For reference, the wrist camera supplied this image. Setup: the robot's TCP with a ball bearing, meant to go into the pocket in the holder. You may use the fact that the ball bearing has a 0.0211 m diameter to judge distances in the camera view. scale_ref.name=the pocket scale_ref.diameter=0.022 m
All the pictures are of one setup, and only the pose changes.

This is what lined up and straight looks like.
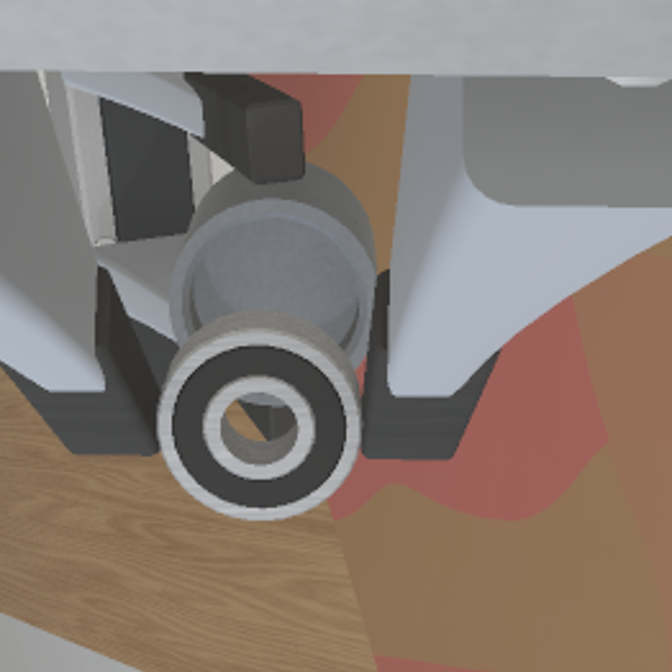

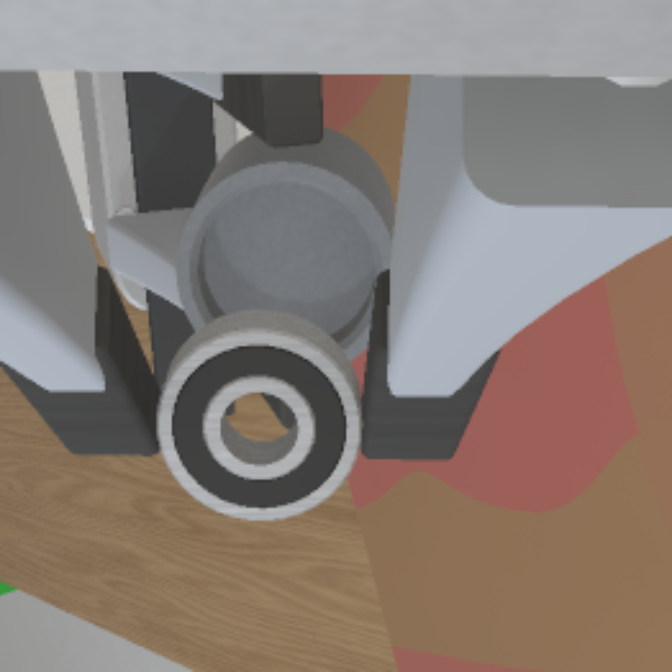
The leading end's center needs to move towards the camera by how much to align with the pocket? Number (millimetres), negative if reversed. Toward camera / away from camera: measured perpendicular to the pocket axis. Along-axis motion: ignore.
+5
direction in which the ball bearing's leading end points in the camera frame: [0.02, -0.50, 0.87]

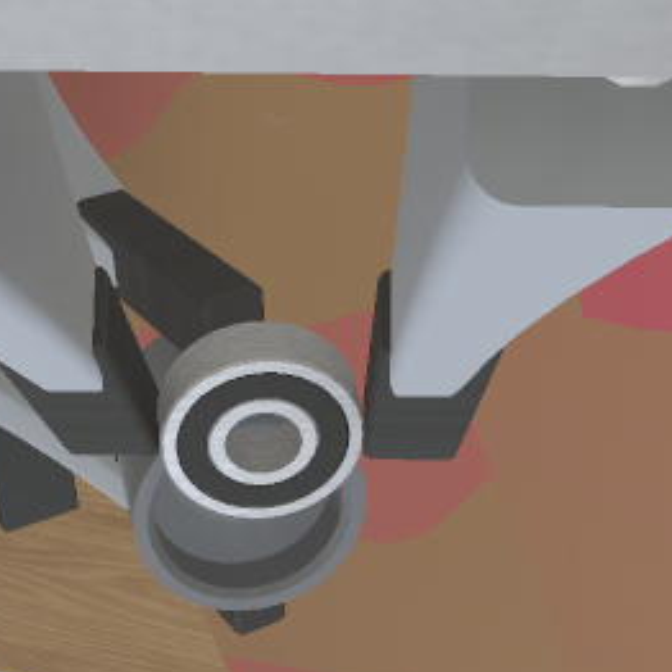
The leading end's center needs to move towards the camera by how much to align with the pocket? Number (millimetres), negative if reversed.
-15
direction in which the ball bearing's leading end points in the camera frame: [-0.12, -0.72, 0.68]

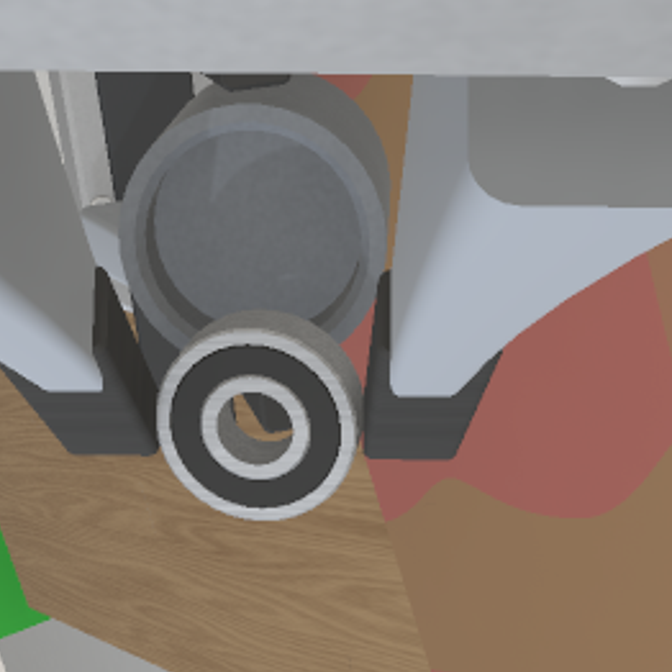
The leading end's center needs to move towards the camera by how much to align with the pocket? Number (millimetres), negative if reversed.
+16
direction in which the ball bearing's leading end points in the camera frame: [0.17, -0.49, 0.86]

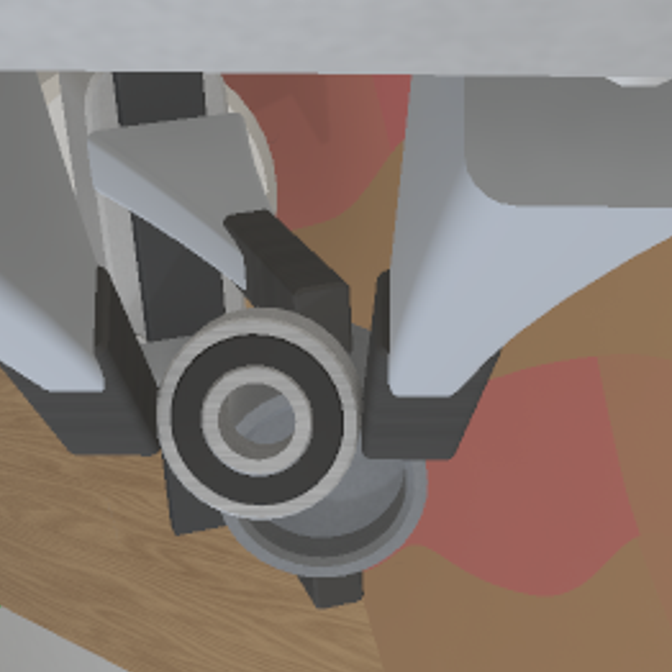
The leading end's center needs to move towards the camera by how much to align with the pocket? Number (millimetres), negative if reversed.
-20
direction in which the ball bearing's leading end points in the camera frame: [0.10, -0.37, 0.92]

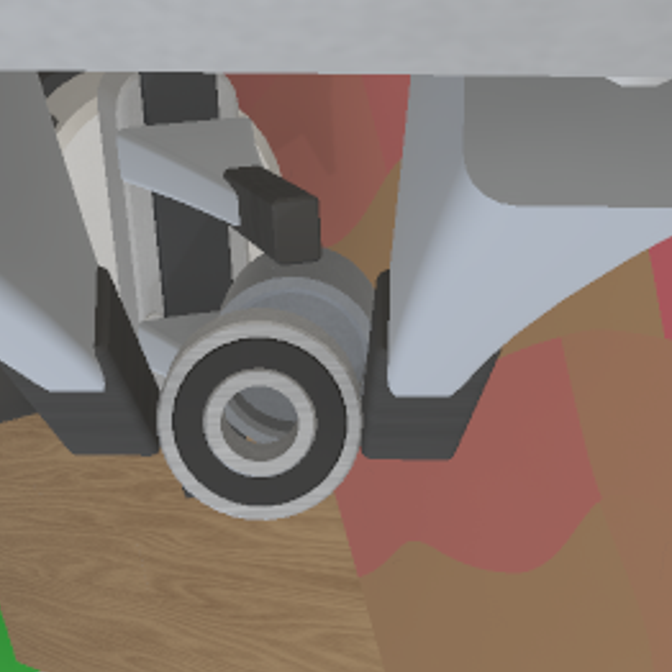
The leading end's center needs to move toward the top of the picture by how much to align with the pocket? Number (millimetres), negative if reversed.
-14
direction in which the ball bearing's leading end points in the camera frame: [0.01, -0.41, 0.91]

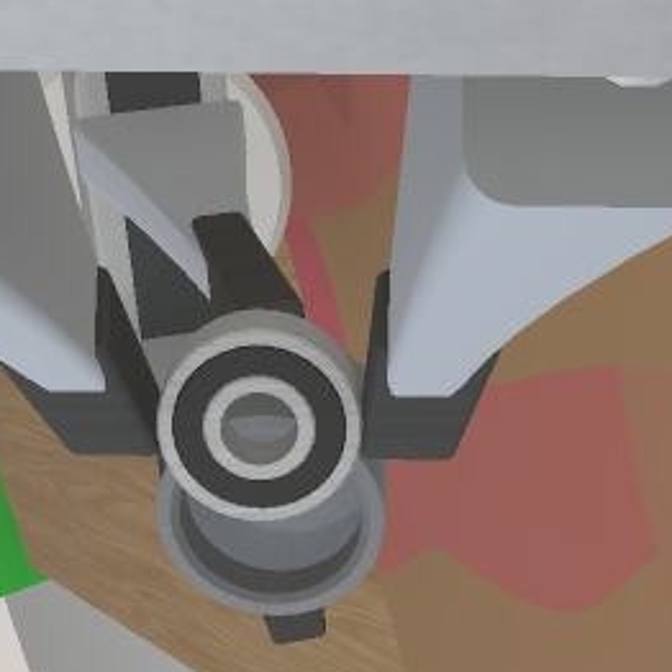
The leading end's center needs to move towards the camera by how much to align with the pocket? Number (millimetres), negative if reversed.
-18
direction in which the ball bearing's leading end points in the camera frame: [0.02, -0.50, 0.87]

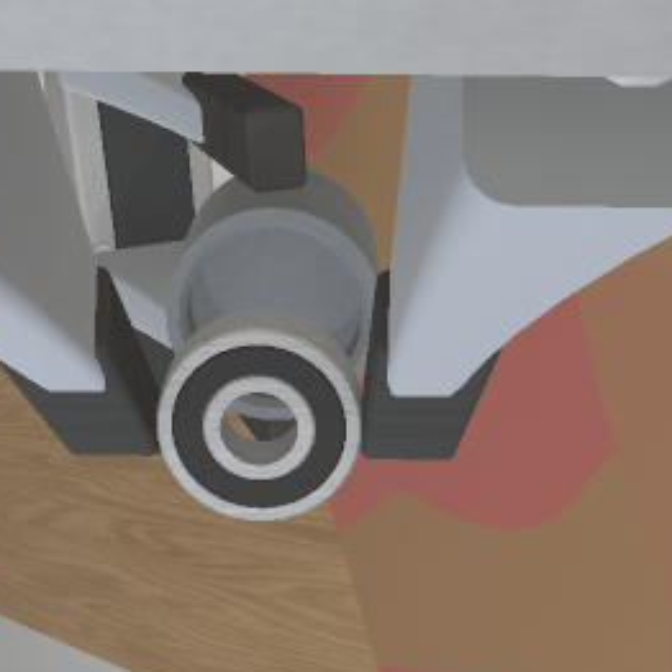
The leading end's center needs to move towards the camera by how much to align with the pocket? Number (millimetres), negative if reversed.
0
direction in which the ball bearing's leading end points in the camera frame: [0.03, -0.50, 0.87]
